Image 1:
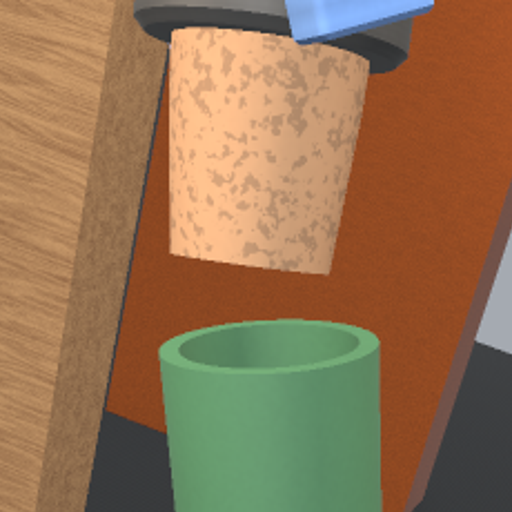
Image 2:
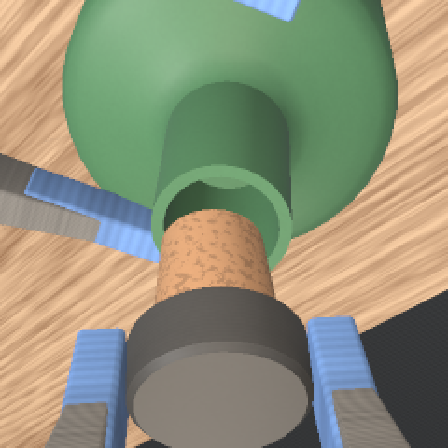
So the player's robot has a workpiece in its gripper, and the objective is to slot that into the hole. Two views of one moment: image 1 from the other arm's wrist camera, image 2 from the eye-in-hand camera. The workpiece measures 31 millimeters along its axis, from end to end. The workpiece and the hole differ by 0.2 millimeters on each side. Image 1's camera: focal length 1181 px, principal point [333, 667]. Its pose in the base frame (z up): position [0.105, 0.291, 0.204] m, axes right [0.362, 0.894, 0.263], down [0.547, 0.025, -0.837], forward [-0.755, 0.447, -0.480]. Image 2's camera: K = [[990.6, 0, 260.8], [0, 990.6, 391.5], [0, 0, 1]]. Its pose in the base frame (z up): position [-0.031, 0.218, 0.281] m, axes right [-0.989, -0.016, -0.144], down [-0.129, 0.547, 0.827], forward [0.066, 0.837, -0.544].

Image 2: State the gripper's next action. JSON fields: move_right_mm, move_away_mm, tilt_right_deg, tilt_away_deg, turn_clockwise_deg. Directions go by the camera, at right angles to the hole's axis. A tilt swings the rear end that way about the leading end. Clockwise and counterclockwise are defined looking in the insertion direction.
{"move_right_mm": 1.3, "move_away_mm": 1.8, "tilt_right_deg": -5, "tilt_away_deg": -12, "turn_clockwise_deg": 0}

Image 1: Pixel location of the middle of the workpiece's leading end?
[250, 263]

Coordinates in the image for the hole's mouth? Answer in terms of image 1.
[269, 344]

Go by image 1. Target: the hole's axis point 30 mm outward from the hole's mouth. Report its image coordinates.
[250, 22]

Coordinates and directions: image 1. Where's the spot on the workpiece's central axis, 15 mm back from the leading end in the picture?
[266, 101]

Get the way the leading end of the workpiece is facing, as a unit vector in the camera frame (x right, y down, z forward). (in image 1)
[-0.13, 0.93, 0.34]

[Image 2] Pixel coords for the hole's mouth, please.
[221, 228]

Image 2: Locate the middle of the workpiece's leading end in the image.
[212, 247]

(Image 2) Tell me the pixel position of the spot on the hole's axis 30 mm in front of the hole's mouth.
[213, 341]

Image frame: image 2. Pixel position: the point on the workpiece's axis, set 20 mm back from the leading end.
[217, 345]

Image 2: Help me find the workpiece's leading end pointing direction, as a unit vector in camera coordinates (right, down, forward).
[-0.07, -0.80, 0.59]

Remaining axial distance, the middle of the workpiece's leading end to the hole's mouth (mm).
8.6 mm

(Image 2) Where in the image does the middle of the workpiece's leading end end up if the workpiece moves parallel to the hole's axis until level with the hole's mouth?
[214, 218]

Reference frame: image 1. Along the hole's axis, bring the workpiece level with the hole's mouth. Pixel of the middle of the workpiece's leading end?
[255, 349]

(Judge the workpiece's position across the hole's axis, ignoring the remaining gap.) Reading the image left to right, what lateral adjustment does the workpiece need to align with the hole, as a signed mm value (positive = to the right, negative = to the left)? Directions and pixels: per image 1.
+1.5 mm

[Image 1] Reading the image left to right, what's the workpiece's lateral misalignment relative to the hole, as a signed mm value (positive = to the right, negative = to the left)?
-1.5 mm
